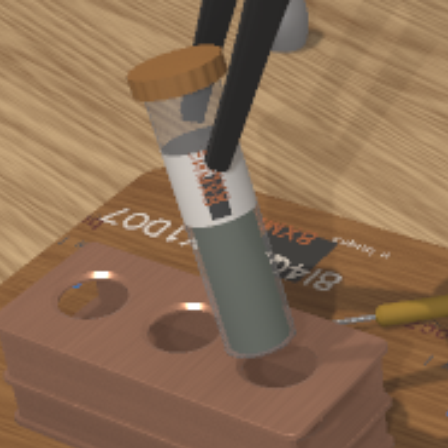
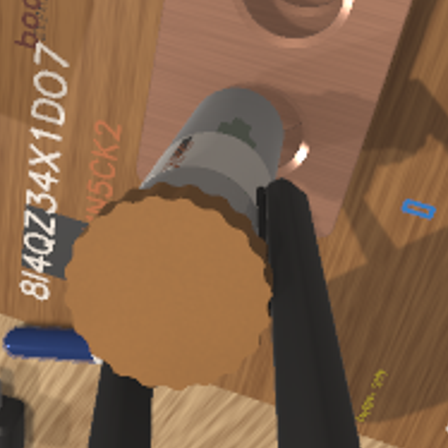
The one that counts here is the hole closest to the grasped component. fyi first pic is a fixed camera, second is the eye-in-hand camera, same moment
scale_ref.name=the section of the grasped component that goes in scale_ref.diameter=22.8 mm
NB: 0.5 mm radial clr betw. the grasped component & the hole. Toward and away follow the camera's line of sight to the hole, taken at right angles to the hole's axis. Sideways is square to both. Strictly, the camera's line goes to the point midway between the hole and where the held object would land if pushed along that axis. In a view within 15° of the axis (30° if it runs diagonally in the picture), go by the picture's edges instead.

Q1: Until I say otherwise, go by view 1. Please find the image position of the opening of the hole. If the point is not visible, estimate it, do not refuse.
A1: [279, 361]
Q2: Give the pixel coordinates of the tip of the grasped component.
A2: [261, 343]
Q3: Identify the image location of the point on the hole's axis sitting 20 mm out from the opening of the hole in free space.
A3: [273, 309]
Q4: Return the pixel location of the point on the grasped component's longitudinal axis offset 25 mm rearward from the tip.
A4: [238, 269]
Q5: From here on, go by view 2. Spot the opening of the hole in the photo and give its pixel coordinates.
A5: [255, 132]
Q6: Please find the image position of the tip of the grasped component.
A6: [236, 133]
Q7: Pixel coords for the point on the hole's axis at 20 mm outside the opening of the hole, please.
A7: [237, 172]
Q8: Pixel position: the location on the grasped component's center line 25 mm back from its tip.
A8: [223, 162]
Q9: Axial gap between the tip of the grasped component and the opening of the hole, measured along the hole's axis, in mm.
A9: 8.4 mm
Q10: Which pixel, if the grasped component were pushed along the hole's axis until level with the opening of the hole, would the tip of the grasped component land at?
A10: [244, 117]
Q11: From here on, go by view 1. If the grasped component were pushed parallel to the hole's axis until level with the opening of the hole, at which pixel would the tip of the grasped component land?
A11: [264, 364]
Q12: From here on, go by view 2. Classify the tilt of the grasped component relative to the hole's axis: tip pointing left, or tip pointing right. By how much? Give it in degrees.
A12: 1.0 degrees left
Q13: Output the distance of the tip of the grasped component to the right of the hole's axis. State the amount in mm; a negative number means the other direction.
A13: -4.1
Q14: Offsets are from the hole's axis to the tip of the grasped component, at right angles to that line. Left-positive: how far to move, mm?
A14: -4.1 mm
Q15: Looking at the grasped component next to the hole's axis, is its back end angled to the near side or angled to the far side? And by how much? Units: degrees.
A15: 15.7 degrees to the near side
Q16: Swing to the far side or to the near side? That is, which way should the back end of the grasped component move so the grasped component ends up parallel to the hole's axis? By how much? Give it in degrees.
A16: 15.7 degrees to the far side
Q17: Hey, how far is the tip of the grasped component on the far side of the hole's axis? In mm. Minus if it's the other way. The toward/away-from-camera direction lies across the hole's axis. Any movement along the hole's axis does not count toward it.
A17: -2.5
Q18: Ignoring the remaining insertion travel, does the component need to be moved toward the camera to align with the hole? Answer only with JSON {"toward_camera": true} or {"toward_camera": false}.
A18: {"toward_camera": false}
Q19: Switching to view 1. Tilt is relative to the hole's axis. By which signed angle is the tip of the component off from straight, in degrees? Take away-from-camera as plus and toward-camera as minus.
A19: -12.7°
